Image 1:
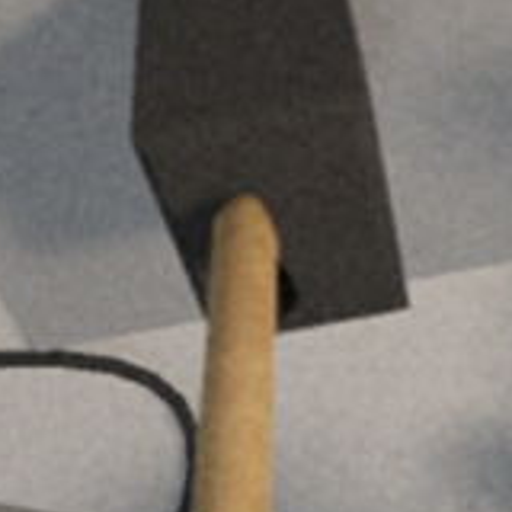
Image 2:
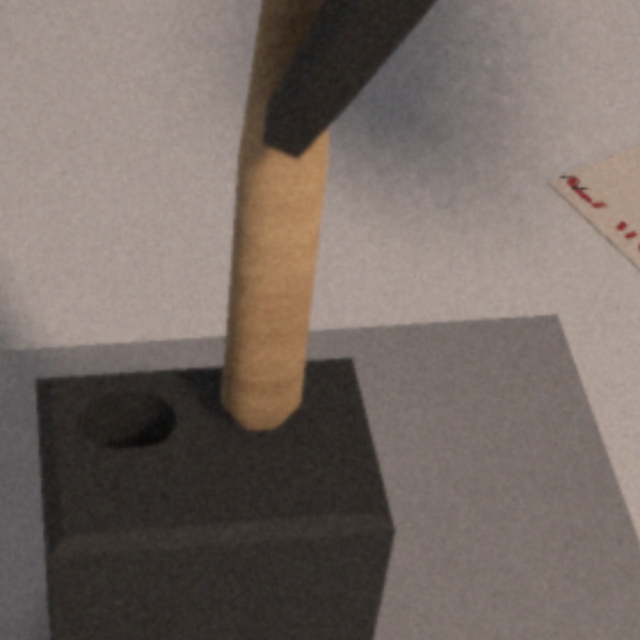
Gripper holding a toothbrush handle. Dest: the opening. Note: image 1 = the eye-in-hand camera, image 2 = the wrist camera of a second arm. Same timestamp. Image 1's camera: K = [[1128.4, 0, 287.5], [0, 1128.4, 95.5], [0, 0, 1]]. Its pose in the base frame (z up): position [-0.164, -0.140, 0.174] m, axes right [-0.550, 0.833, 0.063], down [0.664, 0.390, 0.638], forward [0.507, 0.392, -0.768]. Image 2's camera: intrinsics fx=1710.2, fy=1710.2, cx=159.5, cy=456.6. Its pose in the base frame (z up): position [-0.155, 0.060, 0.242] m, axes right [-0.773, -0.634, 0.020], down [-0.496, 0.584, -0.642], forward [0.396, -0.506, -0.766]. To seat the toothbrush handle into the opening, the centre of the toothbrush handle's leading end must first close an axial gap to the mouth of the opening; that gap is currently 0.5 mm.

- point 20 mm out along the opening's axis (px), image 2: x=129, y=321
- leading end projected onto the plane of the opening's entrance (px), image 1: x=246, y=209
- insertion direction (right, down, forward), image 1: [-0.06, -0.64, 0.77]
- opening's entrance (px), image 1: x=263, y=292
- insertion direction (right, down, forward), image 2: [-0.02, 0.64, 0.77]
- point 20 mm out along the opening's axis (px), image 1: x=270, y=402
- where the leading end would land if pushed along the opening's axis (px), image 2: x=259, y=420

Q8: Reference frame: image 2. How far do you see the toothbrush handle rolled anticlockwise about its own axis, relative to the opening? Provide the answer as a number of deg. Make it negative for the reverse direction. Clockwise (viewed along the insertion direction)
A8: 2
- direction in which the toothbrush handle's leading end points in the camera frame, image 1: [0.01, -0.64, 0.77]
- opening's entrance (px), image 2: x=128, y=420

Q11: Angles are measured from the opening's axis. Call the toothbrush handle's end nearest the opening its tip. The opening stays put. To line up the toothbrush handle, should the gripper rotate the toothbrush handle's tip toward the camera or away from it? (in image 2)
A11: Rotate the tip 4° away from the camera.

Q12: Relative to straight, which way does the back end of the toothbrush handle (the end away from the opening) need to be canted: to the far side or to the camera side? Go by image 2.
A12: Camera side

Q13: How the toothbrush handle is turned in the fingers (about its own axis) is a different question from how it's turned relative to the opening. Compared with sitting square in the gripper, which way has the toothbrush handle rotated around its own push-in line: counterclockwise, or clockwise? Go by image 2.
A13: It has rotated counterclockwise, by 15 degrees.
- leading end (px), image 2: x=259, y=417
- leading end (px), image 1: x=246, y=212

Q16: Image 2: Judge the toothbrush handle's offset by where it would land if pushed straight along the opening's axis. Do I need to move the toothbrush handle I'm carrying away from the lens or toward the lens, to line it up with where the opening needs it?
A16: I need to move it toward the lens.
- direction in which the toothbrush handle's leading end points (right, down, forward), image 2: [-0.02, 0.70, 0.72]
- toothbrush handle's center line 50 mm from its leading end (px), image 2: x=286, y=123
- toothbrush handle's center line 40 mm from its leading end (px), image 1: x=234, y=458

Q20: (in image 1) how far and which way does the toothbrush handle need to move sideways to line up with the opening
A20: 2 mm right

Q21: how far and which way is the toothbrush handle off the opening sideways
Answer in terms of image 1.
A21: 2 mm left
